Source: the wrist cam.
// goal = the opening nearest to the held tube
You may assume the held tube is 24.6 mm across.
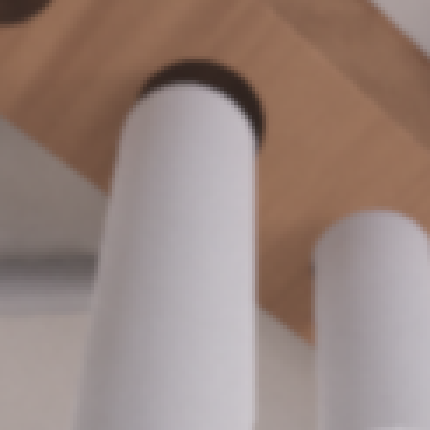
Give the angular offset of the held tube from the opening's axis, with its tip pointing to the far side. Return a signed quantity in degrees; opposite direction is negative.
0.9
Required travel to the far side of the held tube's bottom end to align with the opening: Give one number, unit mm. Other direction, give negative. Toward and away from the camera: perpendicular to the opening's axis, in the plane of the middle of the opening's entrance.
-1
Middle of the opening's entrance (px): (199, 124)
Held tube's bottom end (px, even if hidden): (188, 147)
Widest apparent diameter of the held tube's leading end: 119 px
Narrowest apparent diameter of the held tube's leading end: 109 px
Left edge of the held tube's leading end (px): (128, 138)
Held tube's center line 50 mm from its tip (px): (174, 297)
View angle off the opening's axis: 26.5°
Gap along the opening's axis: 8 mm
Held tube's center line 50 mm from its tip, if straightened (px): (168, 301)
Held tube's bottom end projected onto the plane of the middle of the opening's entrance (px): (190, 128)
